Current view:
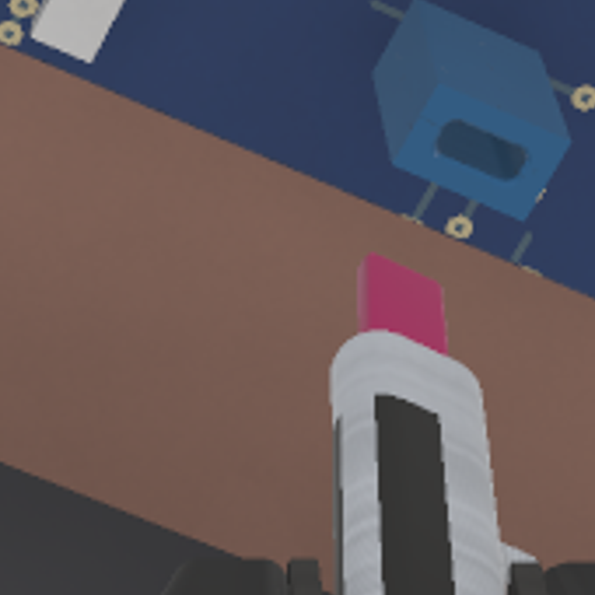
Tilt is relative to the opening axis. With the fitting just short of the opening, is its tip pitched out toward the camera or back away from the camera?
Back away from the camera

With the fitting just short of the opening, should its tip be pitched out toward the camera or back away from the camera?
Out toward the camera

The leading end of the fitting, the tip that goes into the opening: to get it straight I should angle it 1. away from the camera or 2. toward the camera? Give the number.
2

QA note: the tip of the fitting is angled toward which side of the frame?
Right

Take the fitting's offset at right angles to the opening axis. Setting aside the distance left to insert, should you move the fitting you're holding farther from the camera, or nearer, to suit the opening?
Nearer

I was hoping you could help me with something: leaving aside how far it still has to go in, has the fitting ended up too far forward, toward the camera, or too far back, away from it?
back

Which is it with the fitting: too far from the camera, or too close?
Too far from the camera, 0.6 mm.

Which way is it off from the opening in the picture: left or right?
Left

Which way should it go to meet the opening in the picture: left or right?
Right

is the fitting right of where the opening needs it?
no
